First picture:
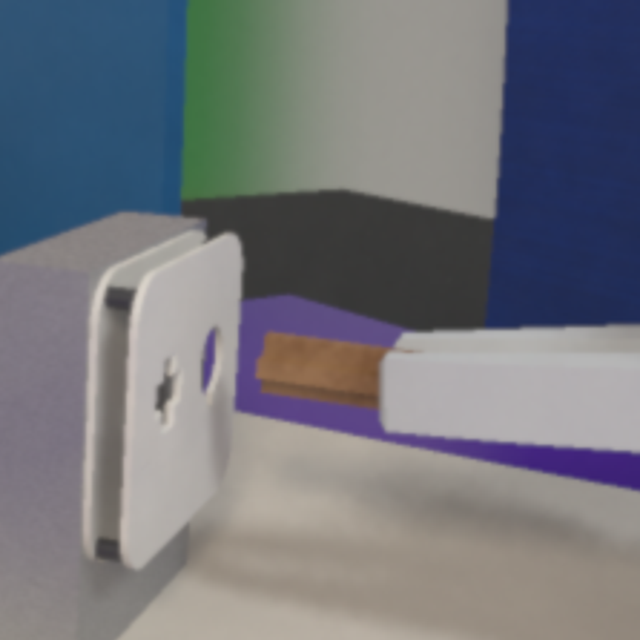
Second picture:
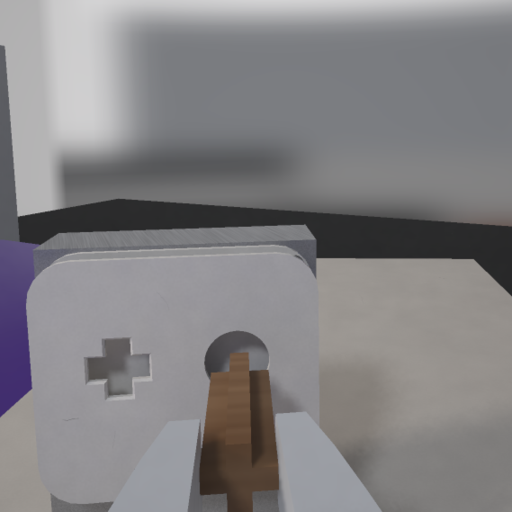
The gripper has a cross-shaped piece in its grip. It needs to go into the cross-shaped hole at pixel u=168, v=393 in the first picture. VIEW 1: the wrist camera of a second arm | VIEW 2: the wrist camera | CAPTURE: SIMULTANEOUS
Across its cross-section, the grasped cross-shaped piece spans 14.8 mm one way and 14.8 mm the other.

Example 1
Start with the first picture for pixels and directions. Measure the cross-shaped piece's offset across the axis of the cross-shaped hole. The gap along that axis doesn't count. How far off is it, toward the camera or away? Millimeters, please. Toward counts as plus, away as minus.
-31.9 mm

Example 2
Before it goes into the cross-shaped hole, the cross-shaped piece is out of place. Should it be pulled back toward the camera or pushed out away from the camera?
Pulled back

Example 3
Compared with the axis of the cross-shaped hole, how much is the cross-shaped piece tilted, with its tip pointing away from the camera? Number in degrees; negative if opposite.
1

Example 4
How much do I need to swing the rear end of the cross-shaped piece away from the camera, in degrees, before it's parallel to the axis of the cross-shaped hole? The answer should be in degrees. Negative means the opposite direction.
1

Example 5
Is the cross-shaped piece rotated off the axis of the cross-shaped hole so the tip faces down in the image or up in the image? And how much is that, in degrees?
1° up
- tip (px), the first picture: (265, 361)
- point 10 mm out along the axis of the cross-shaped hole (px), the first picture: (209, 399)
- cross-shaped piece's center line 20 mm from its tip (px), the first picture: (341, 372)
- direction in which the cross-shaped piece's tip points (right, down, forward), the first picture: [-0.88, -0.11, 0.45]
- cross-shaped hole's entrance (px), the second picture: (118, 369)
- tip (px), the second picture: (240, 379)
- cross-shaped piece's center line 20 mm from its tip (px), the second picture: (239, 422)
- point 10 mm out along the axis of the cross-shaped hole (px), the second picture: (110, 386)
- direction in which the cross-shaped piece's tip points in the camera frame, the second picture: [-0.09, -0.13, 0.99]
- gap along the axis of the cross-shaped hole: 14.0 mm
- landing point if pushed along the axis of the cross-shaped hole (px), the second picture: (239, 356)
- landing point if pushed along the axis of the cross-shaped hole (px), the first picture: (212, 355)

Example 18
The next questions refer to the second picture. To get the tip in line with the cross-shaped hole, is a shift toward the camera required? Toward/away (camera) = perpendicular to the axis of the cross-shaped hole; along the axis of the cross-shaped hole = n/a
no

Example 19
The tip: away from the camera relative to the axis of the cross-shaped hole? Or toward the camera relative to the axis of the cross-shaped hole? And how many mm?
9.2 mm toward
